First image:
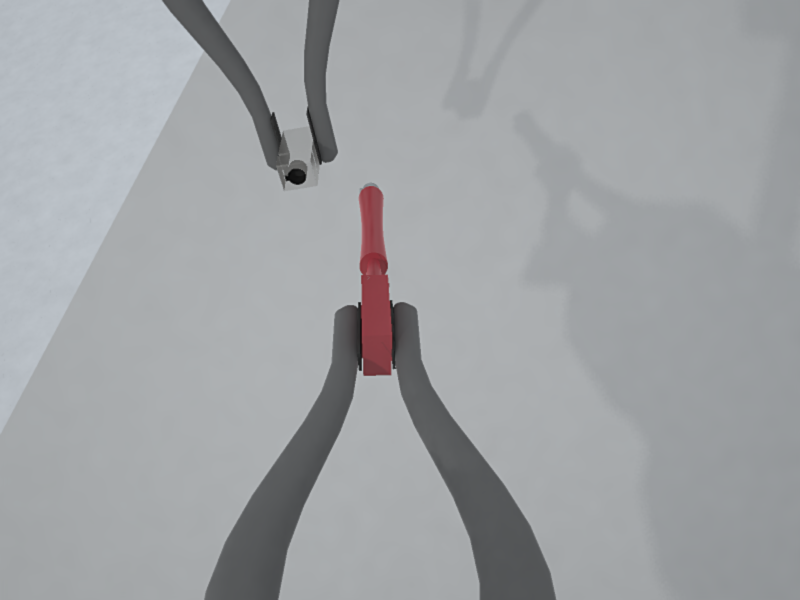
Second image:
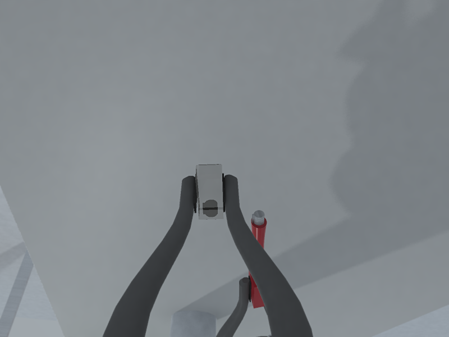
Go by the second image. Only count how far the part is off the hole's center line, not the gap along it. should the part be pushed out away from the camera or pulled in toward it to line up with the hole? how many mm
pulled in toward the camera, 5 mm
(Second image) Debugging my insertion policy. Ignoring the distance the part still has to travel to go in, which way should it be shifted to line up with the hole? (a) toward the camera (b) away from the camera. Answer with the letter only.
a
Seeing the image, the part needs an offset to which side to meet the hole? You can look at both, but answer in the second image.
The left
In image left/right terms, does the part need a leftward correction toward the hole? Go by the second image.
Yes
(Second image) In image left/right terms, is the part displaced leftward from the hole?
No
